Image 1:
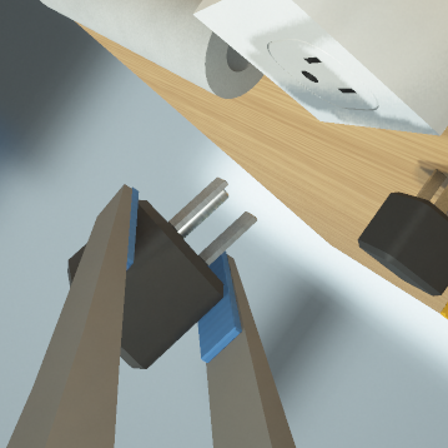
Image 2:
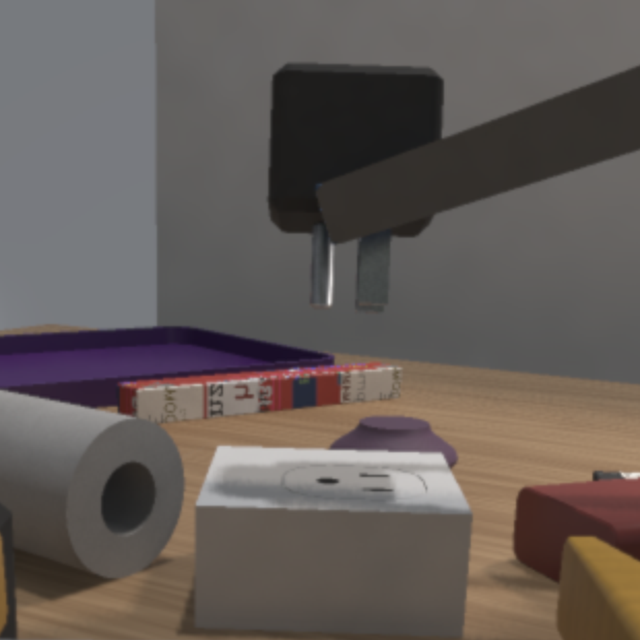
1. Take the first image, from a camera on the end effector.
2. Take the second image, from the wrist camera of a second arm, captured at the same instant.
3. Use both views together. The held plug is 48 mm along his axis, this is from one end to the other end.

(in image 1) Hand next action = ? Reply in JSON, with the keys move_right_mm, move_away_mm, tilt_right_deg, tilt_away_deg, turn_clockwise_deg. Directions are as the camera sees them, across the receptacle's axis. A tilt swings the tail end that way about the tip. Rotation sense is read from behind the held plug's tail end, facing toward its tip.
{"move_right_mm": 1.2, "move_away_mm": -2.9, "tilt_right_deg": 12, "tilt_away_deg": 5, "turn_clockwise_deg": 0}
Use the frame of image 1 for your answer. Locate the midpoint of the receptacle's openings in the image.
[320, 76]
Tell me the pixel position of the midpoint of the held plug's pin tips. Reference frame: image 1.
[231, 194]
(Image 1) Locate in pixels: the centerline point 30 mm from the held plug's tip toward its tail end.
[149, 269]
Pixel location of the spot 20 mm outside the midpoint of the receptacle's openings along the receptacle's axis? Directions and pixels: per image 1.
[276, 137]
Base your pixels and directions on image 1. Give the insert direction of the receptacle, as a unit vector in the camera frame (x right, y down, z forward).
[0.58, -0.82, -0.01]
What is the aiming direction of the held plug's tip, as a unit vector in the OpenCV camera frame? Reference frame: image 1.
[0.74, -0.67, 0.07]
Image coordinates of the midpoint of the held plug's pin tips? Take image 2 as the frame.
[347, 308]
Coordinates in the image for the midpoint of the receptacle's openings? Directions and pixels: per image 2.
[353, 481]
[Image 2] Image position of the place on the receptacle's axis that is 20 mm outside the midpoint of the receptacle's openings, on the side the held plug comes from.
[357, 395]
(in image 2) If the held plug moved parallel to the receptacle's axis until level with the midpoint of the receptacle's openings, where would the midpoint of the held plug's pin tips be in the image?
[340, 481]
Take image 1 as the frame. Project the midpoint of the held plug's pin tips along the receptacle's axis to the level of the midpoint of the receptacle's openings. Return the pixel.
[314, 76]
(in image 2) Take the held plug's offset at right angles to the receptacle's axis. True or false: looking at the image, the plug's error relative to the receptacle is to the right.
False
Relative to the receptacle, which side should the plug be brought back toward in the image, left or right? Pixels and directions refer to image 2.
Right
